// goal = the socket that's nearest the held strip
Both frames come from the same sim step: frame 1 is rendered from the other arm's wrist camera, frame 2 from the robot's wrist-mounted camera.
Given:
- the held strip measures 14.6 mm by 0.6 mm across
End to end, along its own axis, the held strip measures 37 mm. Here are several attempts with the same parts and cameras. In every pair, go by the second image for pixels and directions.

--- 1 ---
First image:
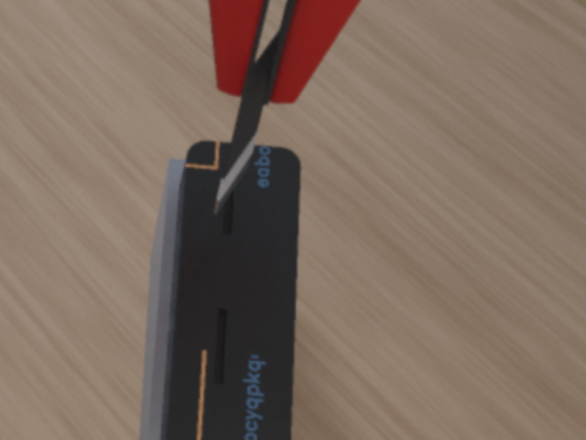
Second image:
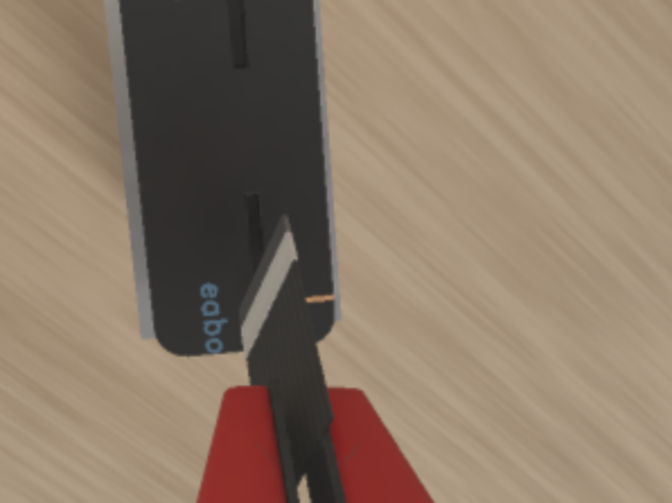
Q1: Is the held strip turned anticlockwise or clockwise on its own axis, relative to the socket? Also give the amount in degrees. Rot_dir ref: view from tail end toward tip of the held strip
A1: 25° clockwise
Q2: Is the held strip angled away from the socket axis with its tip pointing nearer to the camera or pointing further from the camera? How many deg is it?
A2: 14° nearer
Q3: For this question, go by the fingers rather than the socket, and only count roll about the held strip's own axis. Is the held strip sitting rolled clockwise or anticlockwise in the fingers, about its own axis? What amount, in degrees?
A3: 18° clockwise
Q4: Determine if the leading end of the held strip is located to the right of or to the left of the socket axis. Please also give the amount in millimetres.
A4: 0.3 mm right
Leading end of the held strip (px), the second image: [262, 264]
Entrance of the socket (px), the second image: [257, 254]
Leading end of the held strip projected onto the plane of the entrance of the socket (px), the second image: [259, 253]

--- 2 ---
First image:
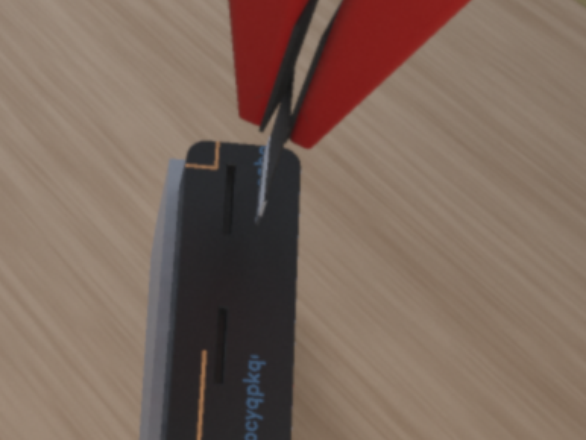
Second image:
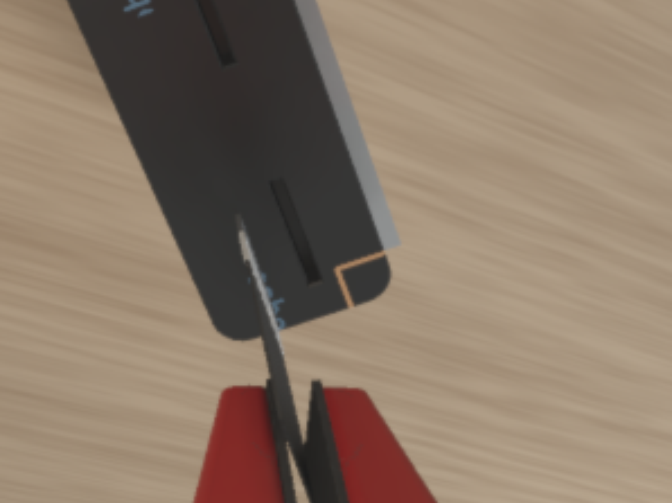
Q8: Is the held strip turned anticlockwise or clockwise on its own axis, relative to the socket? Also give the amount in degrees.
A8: 3° clockwise
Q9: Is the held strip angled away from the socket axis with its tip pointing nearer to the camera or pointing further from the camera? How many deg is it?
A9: 1° nearer
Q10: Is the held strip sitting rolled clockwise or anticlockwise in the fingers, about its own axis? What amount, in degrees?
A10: 20° anticlockwise
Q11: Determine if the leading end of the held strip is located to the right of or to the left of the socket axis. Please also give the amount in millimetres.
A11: 5.6 mm left
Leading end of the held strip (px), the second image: [254, 262]
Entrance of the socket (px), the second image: [295, 233]
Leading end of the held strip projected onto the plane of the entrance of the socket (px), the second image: [254, 261]

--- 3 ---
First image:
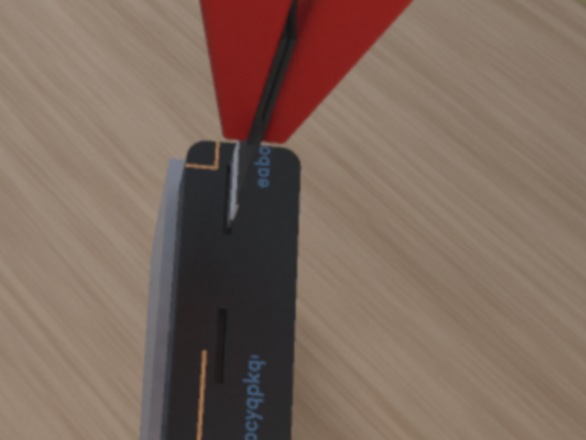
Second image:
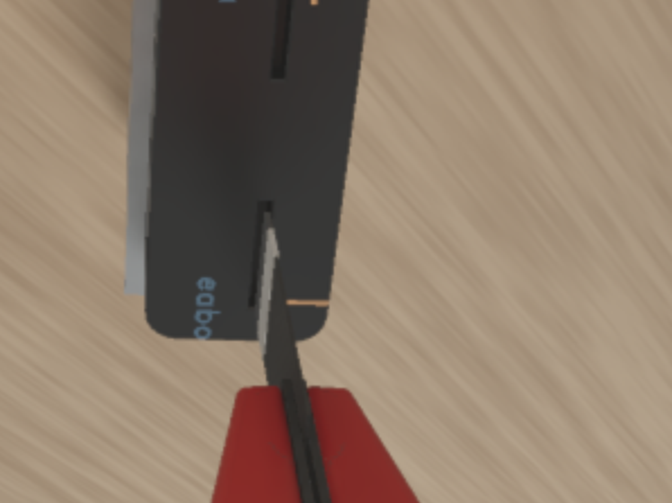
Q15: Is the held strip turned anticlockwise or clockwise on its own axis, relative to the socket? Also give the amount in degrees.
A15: 0°
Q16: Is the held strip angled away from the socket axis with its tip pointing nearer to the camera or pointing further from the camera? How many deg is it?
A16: 0°
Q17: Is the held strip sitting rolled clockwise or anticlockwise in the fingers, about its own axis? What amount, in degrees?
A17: 1° clockwise
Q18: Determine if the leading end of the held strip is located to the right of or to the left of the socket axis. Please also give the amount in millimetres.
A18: 0.0 mm
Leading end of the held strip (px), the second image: [261, 263]
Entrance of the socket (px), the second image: [260, 256]
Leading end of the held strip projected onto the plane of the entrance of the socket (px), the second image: [260, 257]

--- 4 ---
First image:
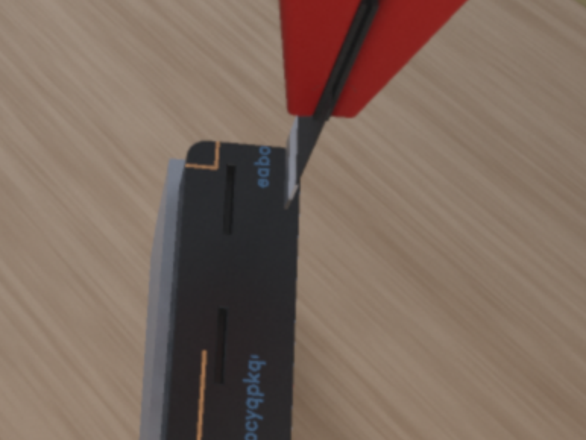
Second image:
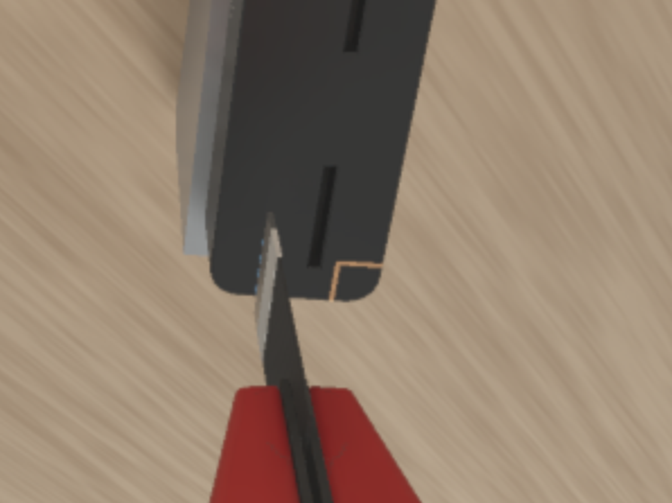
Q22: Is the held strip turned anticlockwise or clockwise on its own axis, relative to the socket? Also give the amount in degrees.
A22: 0°
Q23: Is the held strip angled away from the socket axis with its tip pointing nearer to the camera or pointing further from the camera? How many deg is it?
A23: 0°
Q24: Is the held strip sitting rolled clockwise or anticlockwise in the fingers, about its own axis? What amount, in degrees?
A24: 3° clockwise
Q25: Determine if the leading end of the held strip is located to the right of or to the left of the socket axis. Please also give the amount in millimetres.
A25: 8.6 mm left
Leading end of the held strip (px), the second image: [263, 263]
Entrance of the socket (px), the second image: [322, 218]
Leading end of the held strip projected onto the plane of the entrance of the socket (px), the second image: [254, 214]

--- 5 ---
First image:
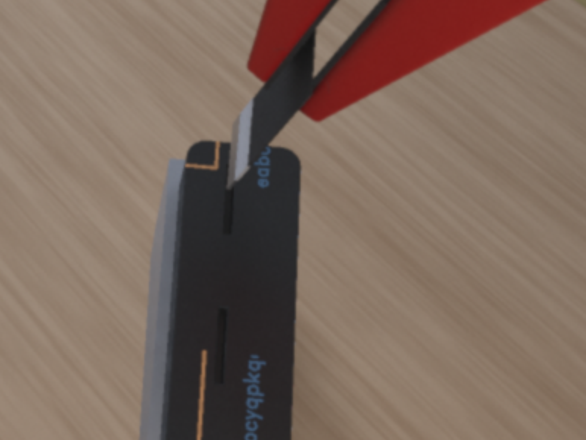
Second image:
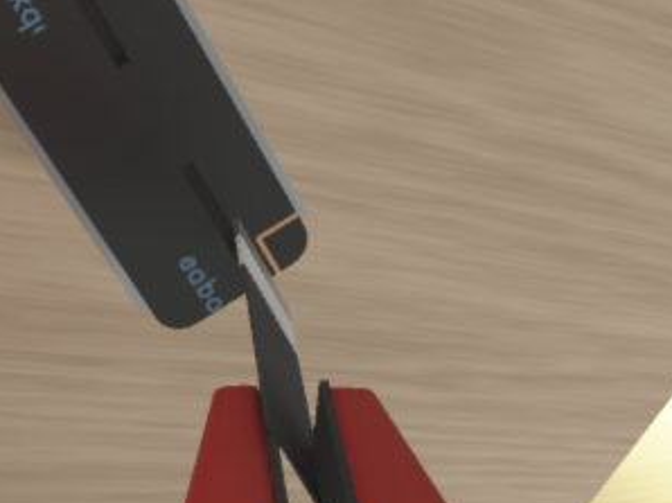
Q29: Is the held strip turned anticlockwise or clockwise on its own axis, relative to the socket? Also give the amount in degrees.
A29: 1° clockwise
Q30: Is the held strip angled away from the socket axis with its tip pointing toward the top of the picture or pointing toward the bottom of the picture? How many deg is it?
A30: 6° up
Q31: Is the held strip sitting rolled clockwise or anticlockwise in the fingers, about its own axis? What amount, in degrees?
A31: 29° anticlockwise
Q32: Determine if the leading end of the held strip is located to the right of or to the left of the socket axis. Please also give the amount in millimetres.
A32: 3.2 mm right
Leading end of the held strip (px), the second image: [261, 264]
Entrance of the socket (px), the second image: [214, 212]
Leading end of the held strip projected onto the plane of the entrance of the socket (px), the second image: [237, 230]
